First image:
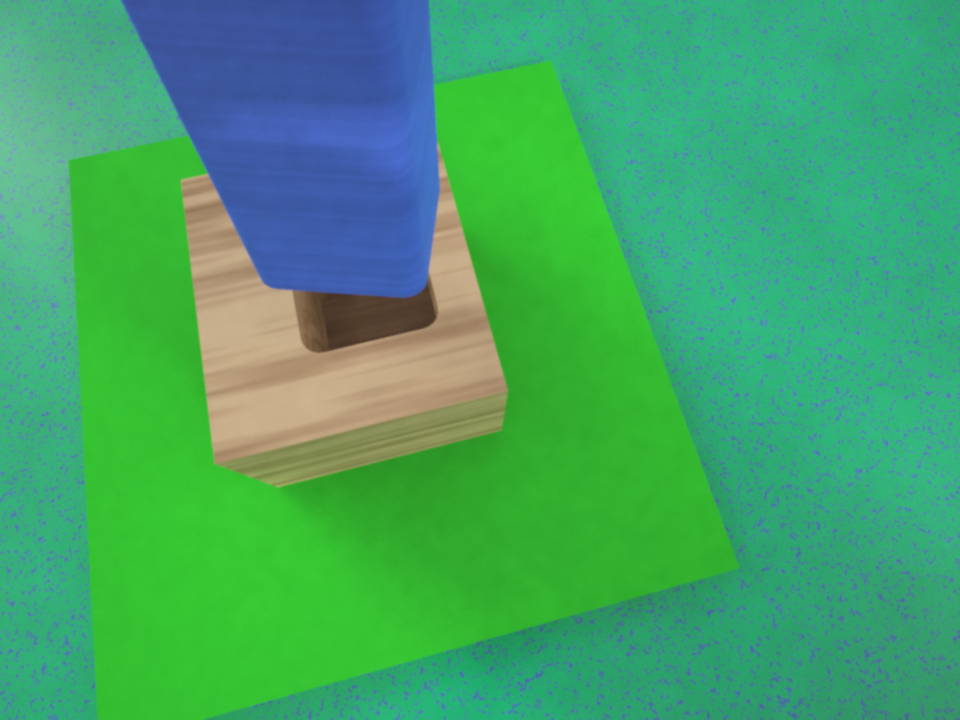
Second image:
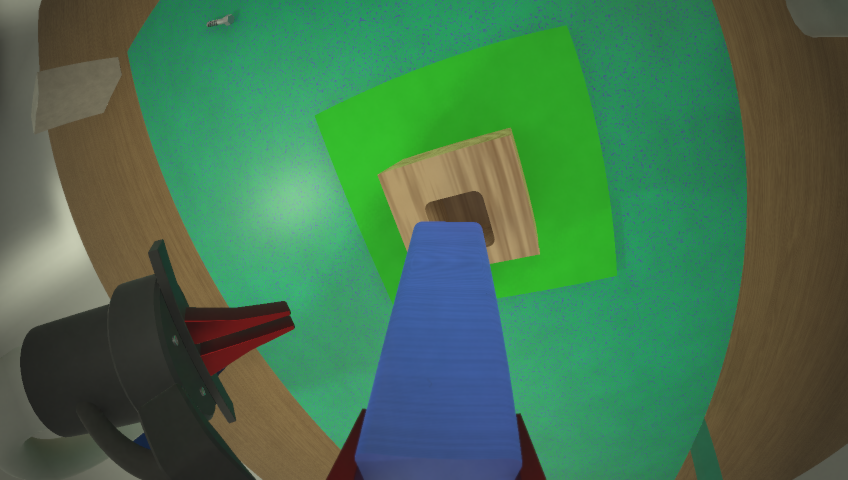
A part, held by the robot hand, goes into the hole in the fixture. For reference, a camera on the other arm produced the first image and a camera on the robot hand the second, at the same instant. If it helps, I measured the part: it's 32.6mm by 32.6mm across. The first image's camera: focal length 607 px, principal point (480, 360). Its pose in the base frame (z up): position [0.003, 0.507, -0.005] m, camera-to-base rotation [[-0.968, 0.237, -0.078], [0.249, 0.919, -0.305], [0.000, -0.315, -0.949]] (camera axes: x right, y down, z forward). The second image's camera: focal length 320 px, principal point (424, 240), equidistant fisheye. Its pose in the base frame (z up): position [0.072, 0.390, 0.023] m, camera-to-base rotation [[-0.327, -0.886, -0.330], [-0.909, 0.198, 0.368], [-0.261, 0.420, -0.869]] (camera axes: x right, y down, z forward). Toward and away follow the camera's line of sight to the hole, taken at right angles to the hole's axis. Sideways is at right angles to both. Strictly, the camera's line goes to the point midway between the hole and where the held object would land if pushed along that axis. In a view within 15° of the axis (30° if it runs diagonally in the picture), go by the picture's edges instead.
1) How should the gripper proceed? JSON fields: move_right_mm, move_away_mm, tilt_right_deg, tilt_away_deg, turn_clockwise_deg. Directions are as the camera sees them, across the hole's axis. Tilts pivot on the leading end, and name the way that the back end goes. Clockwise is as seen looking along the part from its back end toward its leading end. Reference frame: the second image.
{"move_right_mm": 0.1, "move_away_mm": -4.3, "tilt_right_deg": -10, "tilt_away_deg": 4, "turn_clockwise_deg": -19}
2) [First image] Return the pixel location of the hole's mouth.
(360, 278)
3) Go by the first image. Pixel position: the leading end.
(354, 227)
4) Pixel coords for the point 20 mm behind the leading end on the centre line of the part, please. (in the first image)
(335, 150)
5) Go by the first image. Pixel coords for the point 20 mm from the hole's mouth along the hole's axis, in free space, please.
(343, 237)
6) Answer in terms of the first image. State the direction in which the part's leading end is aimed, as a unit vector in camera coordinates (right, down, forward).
[-0.01, 0.48, 0.87]
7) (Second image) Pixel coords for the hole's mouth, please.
(460, 224)
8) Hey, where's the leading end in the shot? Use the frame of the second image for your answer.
(447, 252)
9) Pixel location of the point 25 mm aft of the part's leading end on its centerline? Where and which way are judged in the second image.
(446, 280)
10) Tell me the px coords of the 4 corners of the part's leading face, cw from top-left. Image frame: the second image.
(413, 221), (482, 222), (478, 281), (415, 280)
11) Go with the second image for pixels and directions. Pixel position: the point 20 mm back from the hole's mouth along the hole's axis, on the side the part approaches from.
(453, 239)
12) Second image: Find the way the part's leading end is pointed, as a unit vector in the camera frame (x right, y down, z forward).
[0.08, -0.43, 0.90]
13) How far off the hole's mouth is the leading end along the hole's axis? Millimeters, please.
27.1 mm
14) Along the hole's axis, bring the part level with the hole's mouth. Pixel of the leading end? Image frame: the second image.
(457, 230)
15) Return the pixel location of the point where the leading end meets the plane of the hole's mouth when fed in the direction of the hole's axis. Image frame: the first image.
(375, 285)
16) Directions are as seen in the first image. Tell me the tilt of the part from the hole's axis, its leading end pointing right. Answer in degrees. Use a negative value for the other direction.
-5
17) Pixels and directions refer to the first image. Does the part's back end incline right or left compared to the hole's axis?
right
